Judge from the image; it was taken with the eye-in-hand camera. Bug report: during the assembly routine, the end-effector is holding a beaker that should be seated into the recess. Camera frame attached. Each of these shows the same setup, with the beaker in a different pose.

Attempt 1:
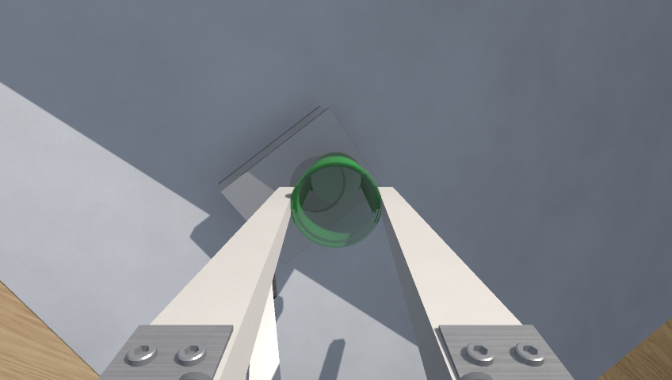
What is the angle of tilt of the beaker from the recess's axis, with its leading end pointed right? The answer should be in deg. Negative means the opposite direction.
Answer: 19.1
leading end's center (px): (335, 178)
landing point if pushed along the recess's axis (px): (333, 176)
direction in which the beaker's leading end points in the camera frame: [0.00, -0.31, 0.95]
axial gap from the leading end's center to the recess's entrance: 4 mm

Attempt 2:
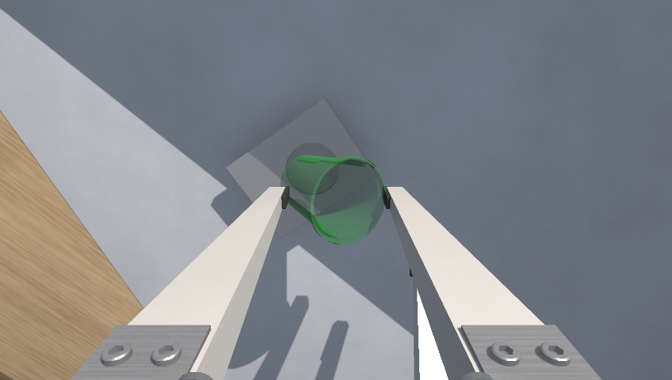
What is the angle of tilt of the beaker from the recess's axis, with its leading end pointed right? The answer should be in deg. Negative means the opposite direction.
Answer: -31.7
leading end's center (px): (305, 182)
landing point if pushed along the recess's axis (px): (308, 172)
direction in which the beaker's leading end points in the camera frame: [-0.52, -0.21, 0.82]
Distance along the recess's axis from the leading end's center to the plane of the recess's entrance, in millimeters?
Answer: Can't tell exactly from nearly end-on: about 11 to 33 mm. A look from the side would settle it.

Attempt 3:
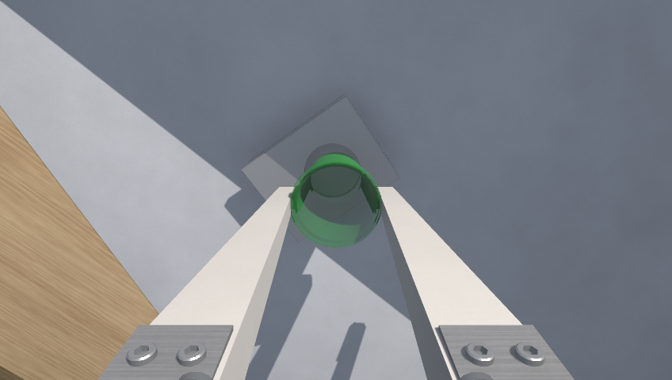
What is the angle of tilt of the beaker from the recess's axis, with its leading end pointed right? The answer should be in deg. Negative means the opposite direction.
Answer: 0.0
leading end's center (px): (335, 178)
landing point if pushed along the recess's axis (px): (335, 173)
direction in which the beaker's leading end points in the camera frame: [0.00, -0.31, 0.95]
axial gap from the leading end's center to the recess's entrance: 9 mm

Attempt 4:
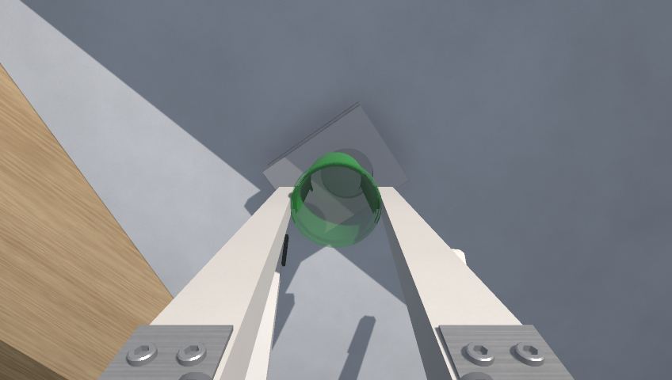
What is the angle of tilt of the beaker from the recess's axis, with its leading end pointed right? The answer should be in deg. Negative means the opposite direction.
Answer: 0.0
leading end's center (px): (335, 178)
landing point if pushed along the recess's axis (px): (335, 166)
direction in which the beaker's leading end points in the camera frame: [0.00, -0.31, 0.95]
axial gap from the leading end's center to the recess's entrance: 23 mm

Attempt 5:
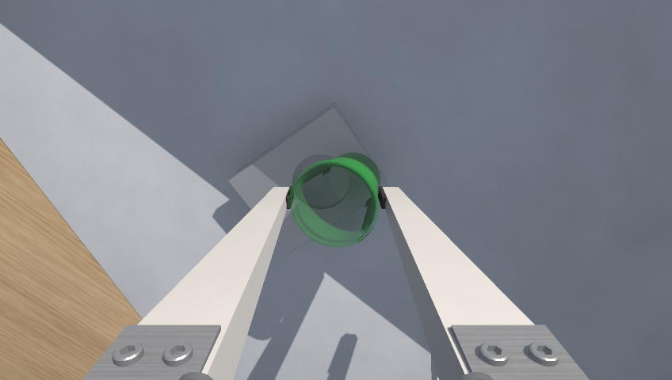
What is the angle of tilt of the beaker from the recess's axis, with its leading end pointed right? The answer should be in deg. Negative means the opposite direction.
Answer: 14.8
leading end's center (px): (353, 178)
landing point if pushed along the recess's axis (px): (353, 176)
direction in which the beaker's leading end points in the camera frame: [0.26, -0.30, 0.92]
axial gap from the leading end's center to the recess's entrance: 4 mm
